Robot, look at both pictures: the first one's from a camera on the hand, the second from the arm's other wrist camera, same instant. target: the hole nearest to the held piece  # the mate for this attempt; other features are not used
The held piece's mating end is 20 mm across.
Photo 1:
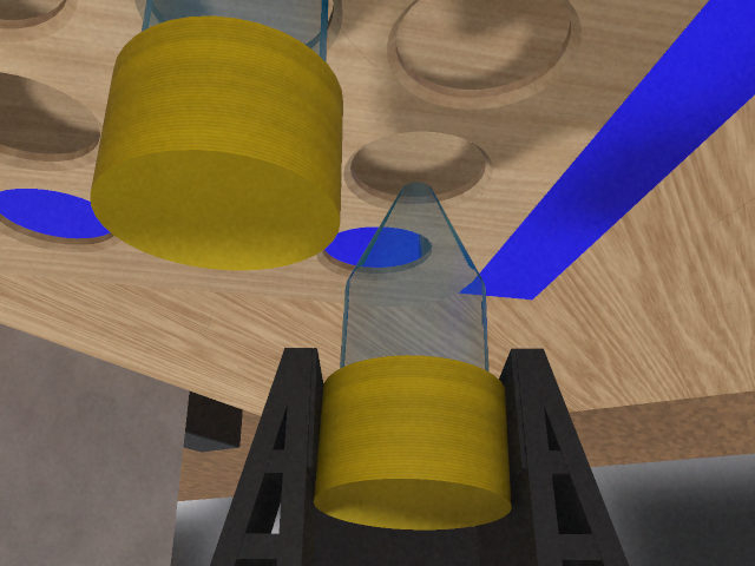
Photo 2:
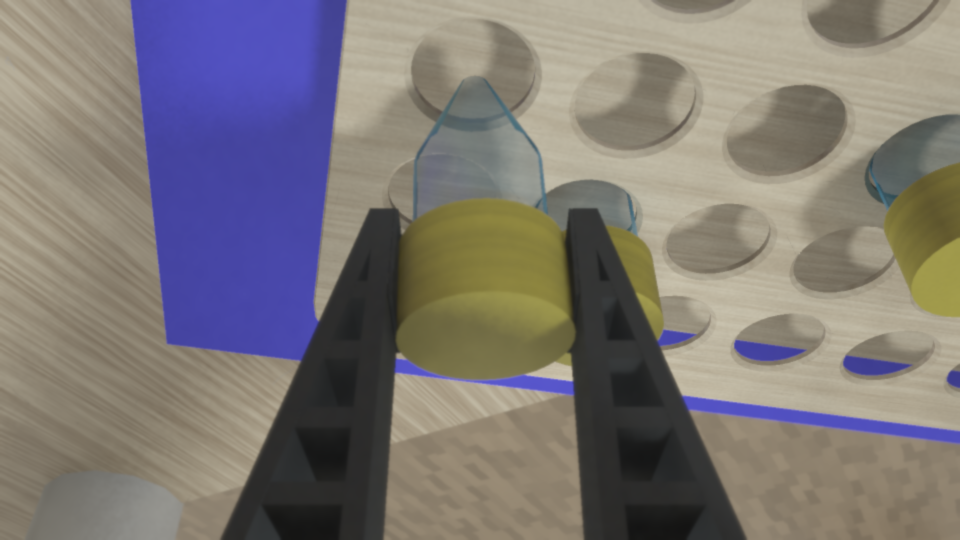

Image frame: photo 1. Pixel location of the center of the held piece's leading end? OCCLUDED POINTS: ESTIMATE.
(416, 192)

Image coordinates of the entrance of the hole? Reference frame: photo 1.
(417, 175)

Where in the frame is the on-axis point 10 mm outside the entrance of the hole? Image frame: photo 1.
(419, 232)

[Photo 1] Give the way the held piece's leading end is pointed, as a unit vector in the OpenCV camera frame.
[0.04, -0.86, 0.52]

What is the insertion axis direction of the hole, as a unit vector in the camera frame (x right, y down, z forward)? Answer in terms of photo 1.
[0.00, -0.91, 0.41]

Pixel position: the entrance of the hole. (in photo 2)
(473, 77)

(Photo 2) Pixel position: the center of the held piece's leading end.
(474, 87)

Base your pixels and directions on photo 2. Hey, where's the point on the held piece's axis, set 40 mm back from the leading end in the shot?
(483, 287)

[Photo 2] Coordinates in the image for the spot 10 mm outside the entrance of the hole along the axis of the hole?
(472, 114)

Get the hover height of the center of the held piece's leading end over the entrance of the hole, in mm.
2.9 mm

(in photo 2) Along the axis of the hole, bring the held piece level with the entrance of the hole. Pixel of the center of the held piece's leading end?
(474, 76)

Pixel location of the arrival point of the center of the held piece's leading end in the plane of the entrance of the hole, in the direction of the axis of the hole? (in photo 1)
(416, 176)

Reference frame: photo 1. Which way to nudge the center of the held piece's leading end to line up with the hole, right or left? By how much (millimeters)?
right, 0.2 mm

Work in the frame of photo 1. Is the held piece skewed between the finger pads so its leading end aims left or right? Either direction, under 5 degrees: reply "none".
none

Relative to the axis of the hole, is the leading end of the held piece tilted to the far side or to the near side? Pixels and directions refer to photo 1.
far side

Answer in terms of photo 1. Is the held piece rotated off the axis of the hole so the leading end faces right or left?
right

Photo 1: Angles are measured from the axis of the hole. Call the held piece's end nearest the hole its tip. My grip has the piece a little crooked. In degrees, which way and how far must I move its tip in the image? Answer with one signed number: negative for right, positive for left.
2°
